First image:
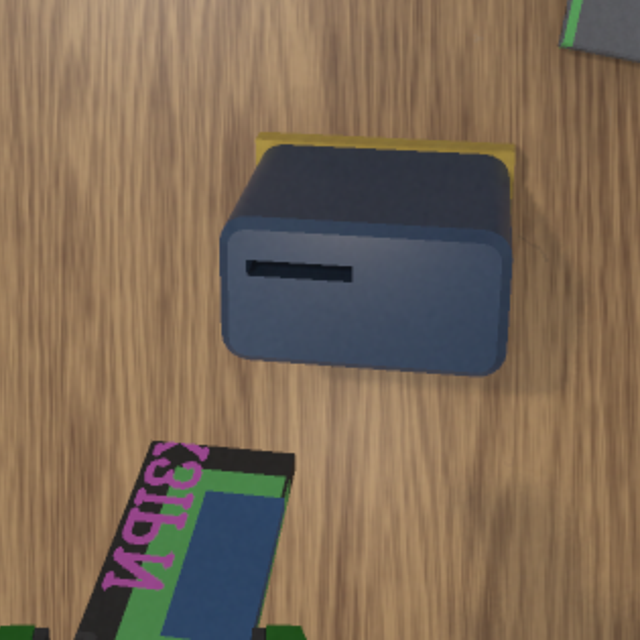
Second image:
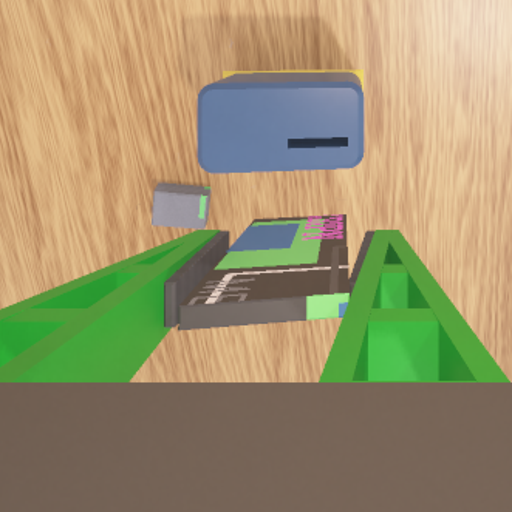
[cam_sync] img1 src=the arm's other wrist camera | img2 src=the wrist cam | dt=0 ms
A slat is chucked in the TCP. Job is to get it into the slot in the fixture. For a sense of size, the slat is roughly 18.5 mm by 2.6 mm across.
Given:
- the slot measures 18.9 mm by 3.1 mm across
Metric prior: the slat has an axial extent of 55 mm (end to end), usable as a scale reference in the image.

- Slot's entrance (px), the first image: (298, 271)
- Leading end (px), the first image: (223, 453)
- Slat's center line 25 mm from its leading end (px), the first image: (174, 610)
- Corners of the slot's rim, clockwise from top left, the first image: (246, 259), (352, 266), (352, 282), (246, 275)
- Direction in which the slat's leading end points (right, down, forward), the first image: [0.16, -0.47, 0.87]
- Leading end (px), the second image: (300, 222)
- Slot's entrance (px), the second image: (317, 142)
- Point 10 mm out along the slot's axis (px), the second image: (316, 149)
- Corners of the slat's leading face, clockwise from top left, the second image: (254, 218), (346, 214), (346, 226), (254, 231)
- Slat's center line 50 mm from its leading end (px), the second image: (271, 297)
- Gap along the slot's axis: 64.2 mm
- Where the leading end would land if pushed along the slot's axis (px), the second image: (317, 154)
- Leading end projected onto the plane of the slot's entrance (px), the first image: (298, 251)
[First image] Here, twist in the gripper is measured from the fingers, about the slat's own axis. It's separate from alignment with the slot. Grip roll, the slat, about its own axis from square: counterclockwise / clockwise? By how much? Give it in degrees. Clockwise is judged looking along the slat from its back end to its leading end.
Counterclockwise, 1°
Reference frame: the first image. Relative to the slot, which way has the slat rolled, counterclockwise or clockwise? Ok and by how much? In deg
0°
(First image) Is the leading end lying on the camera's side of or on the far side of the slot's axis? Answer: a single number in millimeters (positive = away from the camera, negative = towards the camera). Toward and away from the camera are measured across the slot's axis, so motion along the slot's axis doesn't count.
-3.5
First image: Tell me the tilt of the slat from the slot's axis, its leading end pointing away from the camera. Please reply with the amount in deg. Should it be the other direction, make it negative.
-9
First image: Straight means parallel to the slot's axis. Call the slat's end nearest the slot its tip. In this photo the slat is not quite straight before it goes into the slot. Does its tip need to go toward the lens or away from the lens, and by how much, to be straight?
Away from the lens, 9°
